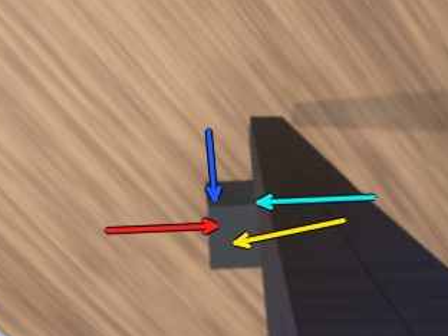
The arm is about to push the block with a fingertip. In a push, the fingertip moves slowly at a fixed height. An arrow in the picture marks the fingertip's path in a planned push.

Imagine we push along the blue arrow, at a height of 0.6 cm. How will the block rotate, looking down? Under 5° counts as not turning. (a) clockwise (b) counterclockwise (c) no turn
b
